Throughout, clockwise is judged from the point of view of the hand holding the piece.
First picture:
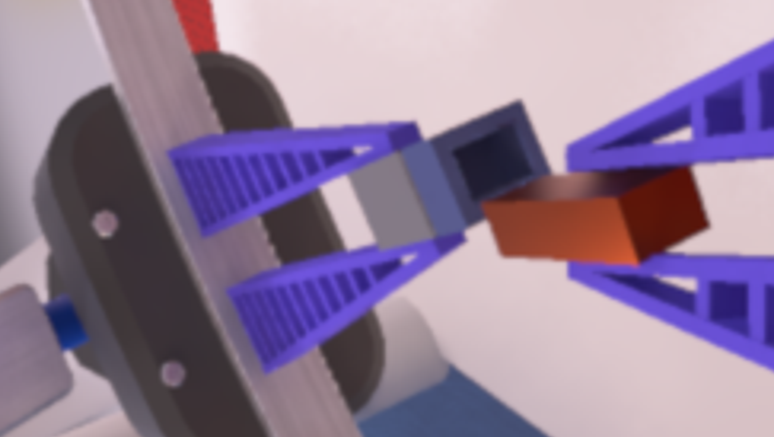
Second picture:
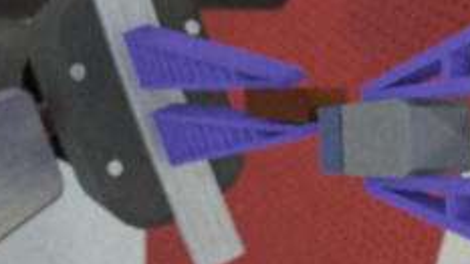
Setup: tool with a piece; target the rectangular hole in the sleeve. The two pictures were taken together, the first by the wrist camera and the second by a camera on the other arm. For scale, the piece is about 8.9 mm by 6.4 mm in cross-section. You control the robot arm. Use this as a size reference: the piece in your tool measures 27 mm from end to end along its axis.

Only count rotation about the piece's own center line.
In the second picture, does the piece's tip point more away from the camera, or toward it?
Toward
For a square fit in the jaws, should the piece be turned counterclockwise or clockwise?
Clockwise
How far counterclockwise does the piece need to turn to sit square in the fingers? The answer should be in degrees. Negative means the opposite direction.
-20
